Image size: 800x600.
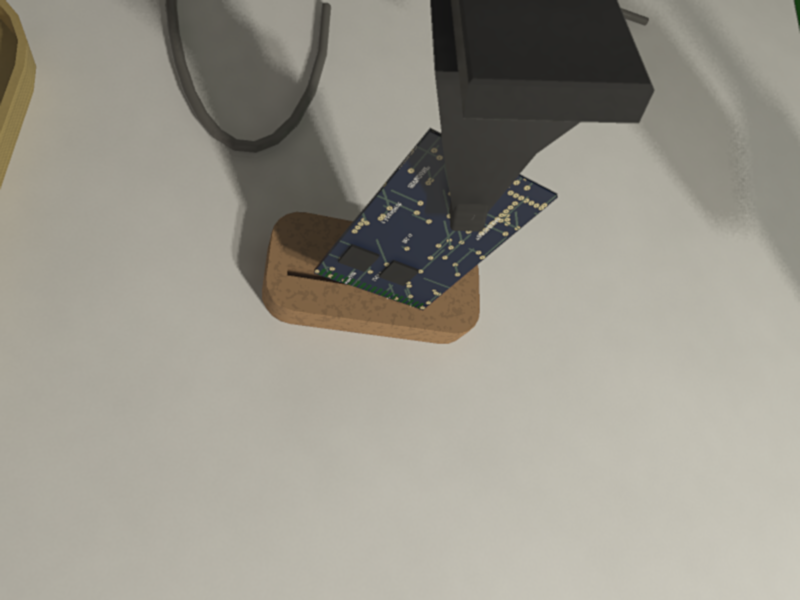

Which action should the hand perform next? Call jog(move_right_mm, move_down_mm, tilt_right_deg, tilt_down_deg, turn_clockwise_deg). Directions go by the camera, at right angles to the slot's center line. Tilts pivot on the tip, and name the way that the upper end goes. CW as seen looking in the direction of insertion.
jog(-5.3, -5.4, -14, 10, -3)
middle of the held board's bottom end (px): (370, 291)
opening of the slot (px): (350, 280)
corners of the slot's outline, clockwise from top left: (287, 265), (410, 285), (410, 295), (286, 275)
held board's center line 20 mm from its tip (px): (403, 258)
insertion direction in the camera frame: [-0.31, 0.35, 0.88]
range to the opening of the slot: 19.0 cm
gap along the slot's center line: 5.8 mm
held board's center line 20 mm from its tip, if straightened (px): (388, 265)
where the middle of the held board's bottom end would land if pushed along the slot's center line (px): (366, 297)
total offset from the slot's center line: 7.6 mm
